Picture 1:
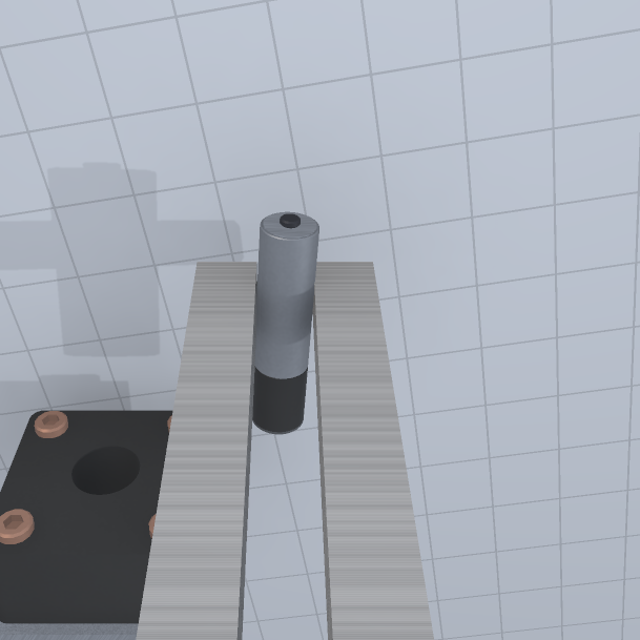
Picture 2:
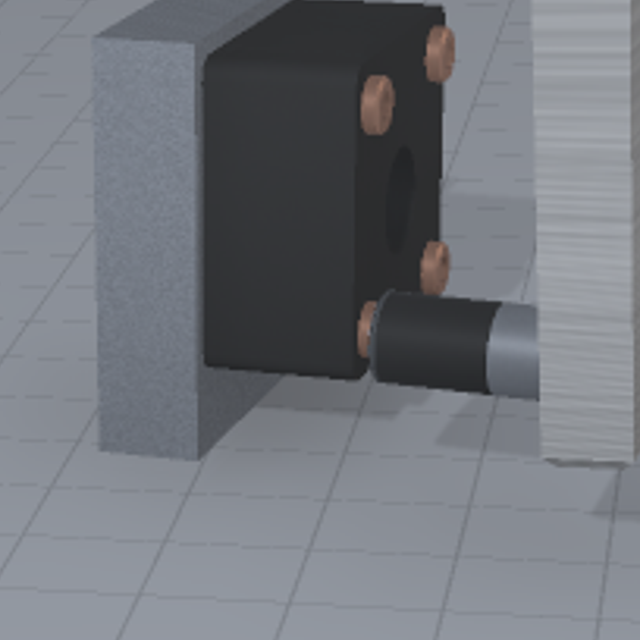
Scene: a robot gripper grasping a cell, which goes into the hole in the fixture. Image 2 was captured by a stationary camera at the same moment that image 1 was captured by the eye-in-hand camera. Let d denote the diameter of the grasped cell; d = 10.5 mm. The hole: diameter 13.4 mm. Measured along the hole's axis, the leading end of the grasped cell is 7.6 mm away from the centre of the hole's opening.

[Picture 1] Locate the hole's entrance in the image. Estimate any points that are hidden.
(106, 469)

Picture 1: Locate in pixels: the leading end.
(277, 418)

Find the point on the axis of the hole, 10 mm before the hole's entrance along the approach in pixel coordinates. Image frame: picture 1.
(100, 431)

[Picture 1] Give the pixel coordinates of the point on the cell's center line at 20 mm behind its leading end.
(282, 336)

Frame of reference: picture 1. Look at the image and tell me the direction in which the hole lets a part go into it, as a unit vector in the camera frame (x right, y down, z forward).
[0.00, 0.87, 0.49]

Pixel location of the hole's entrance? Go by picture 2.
(400, 200)

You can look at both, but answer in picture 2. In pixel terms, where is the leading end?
(381, 336)

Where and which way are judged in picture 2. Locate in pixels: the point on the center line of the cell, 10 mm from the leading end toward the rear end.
(466, 345)

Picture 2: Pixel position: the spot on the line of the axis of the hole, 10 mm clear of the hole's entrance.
(480, 206)

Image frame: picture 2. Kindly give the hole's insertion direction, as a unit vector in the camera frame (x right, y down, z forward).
[-0.93, -0.12, 0.35]

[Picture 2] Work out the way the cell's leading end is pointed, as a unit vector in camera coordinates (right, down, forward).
[-0.91, -0.15, 0.40]

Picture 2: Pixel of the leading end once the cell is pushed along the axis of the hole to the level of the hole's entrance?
(317, 330)

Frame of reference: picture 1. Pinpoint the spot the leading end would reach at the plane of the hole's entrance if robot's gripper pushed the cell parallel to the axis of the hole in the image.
(277, 446)

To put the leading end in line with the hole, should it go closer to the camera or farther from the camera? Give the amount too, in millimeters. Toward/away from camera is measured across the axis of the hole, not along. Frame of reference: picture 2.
30.7 mm farther

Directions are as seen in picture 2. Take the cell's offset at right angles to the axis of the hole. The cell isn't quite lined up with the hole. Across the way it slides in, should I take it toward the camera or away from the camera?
away

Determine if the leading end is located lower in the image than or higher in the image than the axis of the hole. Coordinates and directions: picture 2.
Lower

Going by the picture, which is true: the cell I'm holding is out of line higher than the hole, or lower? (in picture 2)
lower

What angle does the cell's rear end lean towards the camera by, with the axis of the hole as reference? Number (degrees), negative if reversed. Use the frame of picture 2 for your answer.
3
